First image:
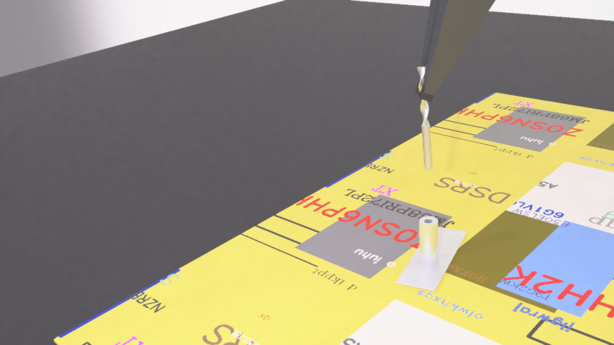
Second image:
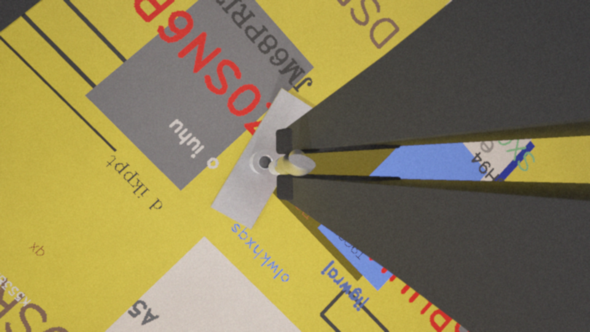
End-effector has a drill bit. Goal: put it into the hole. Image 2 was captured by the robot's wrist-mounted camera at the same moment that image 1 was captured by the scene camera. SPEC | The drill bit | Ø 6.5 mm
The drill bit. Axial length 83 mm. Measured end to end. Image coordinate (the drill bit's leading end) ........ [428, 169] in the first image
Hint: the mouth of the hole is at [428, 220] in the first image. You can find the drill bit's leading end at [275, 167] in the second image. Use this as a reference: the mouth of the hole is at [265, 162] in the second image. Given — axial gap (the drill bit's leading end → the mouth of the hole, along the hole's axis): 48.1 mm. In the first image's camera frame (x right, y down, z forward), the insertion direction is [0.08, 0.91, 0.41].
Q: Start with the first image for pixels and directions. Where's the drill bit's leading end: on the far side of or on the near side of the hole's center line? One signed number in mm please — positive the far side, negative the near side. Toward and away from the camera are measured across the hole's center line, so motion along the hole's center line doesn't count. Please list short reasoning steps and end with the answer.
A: Leading end at [428, 169], hole at [428, 220]
Gap along the axis ≈ 48.1 mm
Pushed straight in, it lands at [429, 222]
Its miss has a component of 1.7 px to the near side
Scale that way ≈ 0.59 px/mm
Offset = 1.7 / 0.59 = 2.9 mm
Answer: -2.9
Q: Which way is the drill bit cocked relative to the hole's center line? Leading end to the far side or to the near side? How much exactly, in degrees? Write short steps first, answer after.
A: If it were straight, the drill bit would be seen about 65° from end-on
It's seen about 66° from end-on
Its tail end leans 66 - 65 = 1° to the far side, so its leading end points to the near side
Answer: 1° to the near side
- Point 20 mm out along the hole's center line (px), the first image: [428, 198]
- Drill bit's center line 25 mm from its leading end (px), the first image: [426, 139]
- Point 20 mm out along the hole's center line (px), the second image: [269, 161]
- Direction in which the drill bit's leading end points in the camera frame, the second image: [-0.13, 0.02, 0.99]
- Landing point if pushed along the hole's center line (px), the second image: [265, 167]
